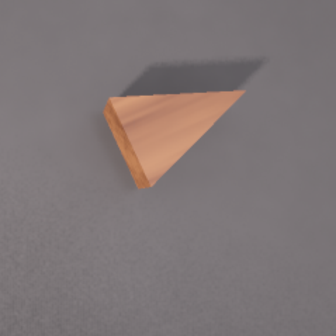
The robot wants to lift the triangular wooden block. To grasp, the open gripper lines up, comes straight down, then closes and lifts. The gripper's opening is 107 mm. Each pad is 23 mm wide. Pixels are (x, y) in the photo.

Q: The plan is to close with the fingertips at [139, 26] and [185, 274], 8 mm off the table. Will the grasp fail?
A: No
